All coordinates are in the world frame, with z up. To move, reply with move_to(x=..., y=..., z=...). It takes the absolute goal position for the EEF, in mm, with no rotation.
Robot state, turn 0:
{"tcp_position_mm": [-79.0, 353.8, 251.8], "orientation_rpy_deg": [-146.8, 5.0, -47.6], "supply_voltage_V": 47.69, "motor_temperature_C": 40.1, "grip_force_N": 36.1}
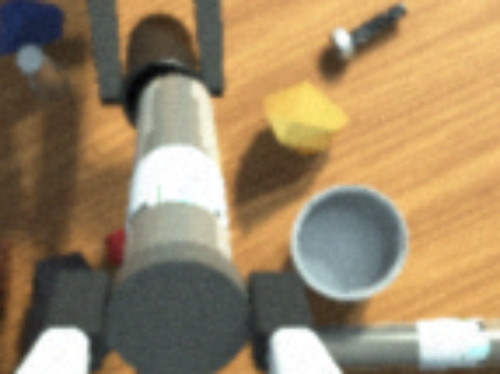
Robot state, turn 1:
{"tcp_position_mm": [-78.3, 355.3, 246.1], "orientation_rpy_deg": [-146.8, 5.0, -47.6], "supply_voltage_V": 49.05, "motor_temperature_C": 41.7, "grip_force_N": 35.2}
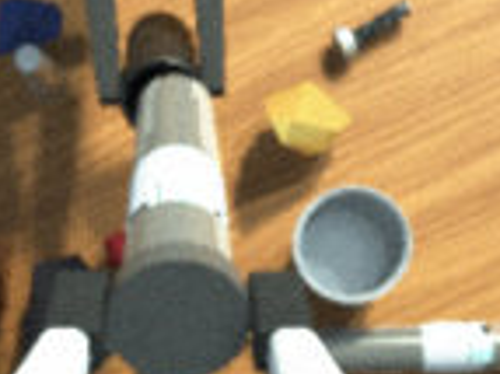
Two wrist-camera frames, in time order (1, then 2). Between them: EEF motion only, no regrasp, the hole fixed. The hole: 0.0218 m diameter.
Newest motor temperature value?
41.7 C

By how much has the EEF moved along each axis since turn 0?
[0.7, 1.5, -5.7]

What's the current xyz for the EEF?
[-78.3, 355.3, 246.1]
